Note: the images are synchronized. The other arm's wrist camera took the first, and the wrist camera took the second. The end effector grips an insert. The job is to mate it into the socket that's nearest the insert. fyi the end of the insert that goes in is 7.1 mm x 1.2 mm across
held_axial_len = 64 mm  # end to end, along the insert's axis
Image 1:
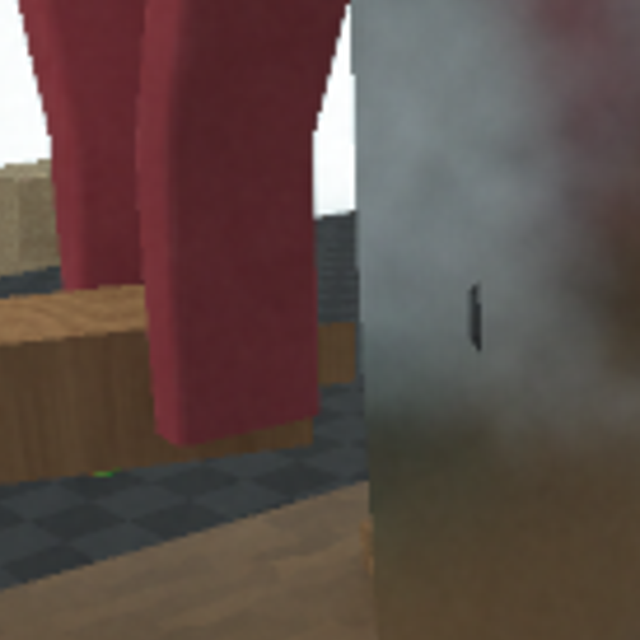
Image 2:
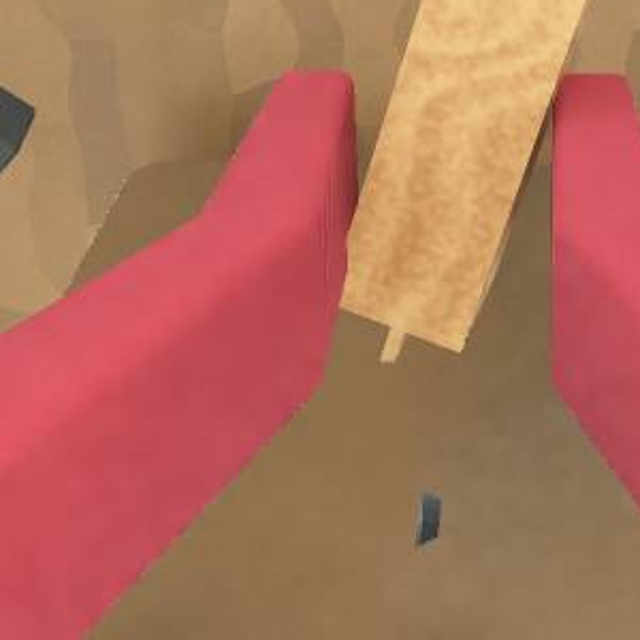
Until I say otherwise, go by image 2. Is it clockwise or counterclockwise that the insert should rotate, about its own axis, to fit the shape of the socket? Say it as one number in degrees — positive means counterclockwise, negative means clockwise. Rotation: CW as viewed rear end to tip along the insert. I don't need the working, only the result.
10
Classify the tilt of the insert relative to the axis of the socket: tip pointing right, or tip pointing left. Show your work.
Tip at x=395, y=346
30 mm back along its center line: x=496, y=46
If it were straight, that would be at x=386, y=30
The difference has a component of 108.9 px right
At about 12.18 px/mm, that's 108.9 / 12.18 = 8.9 mm
Its rear end leans asin(8.9 / 30) = 17° that way, so its tip points left
Answer: left
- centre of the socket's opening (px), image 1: x=474, y=316
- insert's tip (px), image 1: x=354, y=349
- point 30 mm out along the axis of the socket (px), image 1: x=248, y=363
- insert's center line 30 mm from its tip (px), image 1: x=73, y=381
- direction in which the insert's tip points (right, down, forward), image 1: [0.94, -0.10, 0.34]
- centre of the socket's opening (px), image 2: x=429, y=518
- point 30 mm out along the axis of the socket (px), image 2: x=423, y=233
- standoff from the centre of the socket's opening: 18.6 mm
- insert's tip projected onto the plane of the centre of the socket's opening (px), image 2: x=399, y=518
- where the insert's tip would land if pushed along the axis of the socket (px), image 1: x=489, y=320
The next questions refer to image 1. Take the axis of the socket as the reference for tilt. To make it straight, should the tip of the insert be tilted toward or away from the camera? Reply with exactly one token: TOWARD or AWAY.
AWAY
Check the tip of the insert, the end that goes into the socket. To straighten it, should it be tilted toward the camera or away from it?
Away from it
